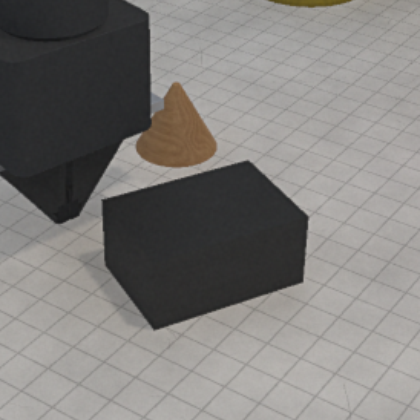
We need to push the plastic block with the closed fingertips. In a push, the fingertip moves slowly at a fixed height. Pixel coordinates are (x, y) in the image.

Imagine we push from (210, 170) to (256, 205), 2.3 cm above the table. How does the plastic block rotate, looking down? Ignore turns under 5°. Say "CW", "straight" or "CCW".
CW
